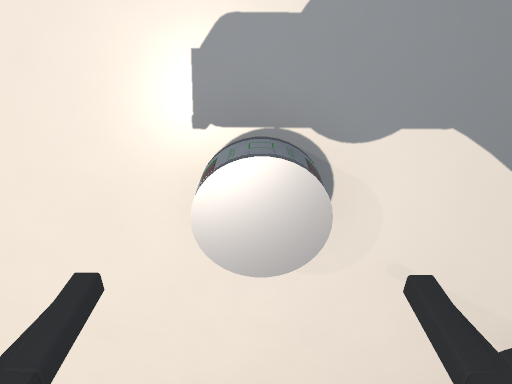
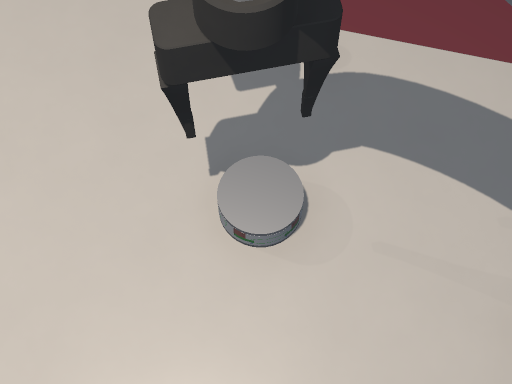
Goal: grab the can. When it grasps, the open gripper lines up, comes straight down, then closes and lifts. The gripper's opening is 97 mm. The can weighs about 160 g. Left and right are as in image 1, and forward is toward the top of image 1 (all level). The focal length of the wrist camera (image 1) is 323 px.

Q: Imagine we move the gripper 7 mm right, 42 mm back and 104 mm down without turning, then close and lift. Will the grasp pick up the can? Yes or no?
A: Yes

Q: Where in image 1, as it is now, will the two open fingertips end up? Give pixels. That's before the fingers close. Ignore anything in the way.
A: (192, 219) and (337, 220)

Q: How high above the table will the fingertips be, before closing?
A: 15 mm

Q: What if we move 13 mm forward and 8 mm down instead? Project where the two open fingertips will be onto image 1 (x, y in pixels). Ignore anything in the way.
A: (104, 232) and (403, 234)

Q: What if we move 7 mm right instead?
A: (126, 281) and (427, 283)

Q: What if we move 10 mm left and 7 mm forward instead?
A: (65, 264) and (377, 266)
